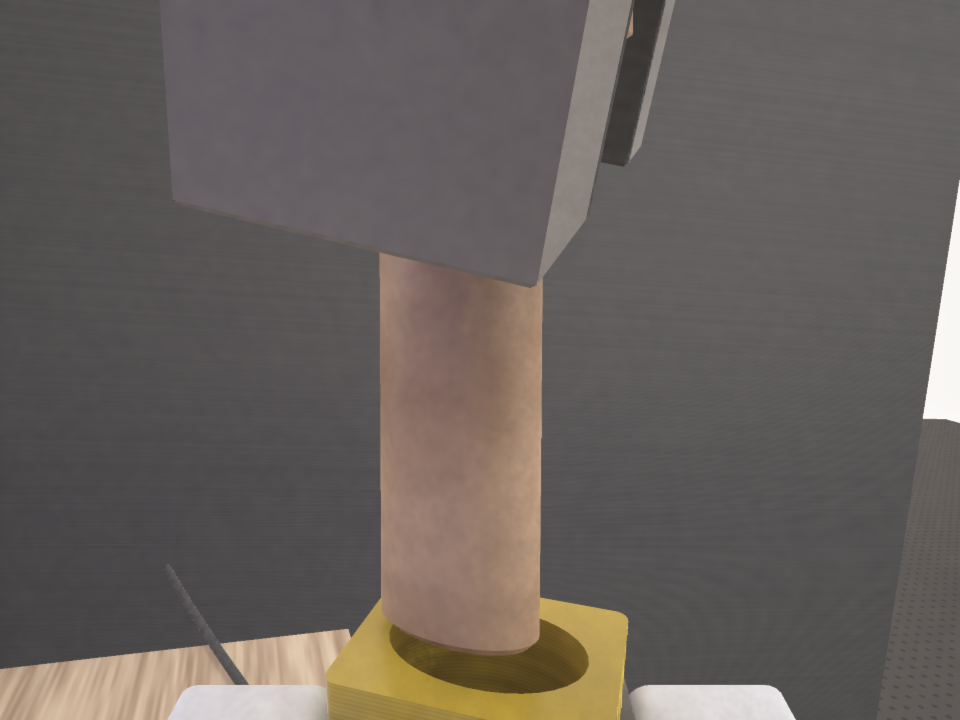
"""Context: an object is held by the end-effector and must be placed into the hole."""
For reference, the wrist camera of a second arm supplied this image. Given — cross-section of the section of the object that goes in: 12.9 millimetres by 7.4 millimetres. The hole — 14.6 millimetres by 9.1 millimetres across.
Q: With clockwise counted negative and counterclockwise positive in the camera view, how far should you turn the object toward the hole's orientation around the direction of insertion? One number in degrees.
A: +18°

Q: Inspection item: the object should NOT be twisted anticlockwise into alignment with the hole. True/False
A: False

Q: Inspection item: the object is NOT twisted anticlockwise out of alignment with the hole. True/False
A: True

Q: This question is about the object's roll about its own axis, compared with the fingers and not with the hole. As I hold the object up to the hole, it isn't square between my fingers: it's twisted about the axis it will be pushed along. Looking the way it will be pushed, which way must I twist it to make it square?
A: Counterclockwise

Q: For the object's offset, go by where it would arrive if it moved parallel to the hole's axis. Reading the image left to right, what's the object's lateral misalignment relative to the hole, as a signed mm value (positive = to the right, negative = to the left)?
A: -2.2 mm

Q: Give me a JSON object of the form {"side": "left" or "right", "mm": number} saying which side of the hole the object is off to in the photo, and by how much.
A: {"side": "left", "mm": 2.2}

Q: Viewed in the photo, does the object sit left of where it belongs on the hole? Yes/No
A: Yes

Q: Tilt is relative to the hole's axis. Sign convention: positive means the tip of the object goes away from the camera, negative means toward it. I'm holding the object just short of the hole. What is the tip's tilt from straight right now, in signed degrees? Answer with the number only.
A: -11

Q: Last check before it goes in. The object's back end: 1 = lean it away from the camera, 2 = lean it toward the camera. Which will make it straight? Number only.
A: 2
